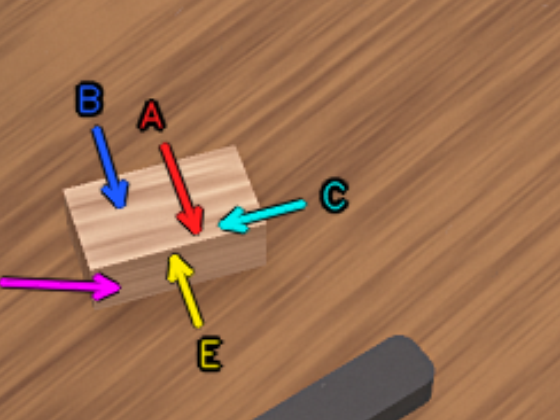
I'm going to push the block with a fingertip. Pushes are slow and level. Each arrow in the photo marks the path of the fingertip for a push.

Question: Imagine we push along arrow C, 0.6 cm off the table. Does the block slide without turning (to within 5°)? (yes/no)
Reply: yes
